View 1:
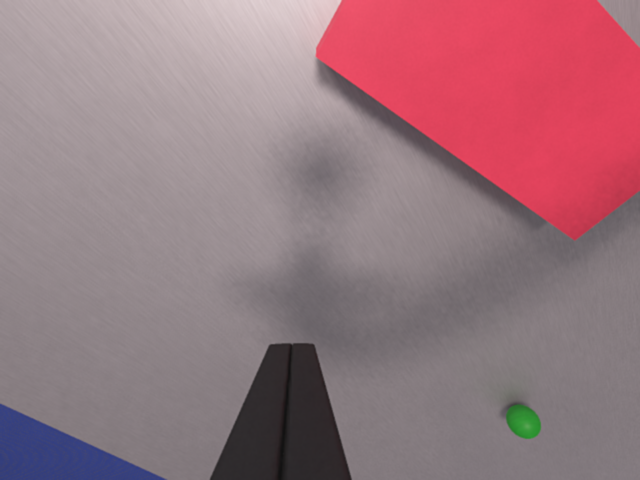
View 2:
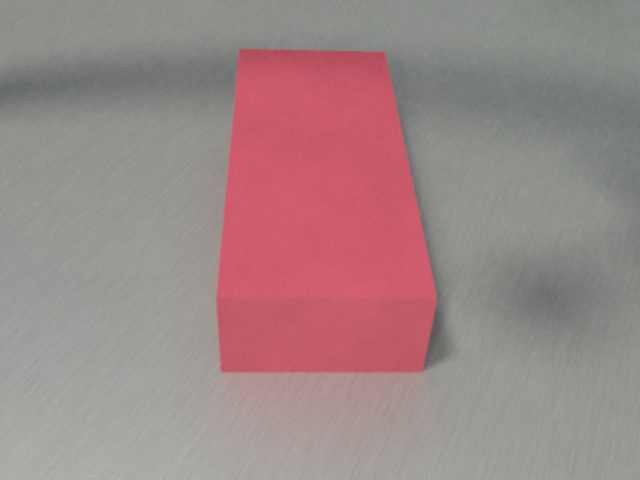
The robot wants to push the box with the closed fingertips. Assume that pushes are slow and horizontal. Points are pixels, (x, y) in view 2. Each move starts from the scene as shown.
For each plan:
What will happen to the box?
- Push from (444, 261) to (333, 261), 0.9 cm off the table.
It slides, and turns clockwise by about 25° (seen from above).
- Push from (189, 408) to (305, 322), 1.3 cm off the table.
It slides, and turns counterclockwise by about 10° (seen from above).
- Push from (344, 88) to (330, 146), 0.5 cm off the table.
It slides along with almost no turn.
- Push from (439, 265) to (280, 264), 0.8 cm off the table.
It slides, and turns clockwise by about 35° (seen from above).
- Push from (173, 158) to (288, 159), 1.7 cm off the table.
It slides, and turns clockwise by about 20° (seen from above).
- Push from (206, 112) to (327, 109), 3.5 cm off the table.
It slides, and turns clockwise by about 30° (seen from above).
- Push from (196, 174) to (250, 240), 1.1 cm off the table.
It slides, and turns counterclockwise by about 15° (seen from above).
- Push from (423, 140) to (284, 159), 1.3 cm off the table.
It slides, and turns counterclockwise by about 30° (seen from above).
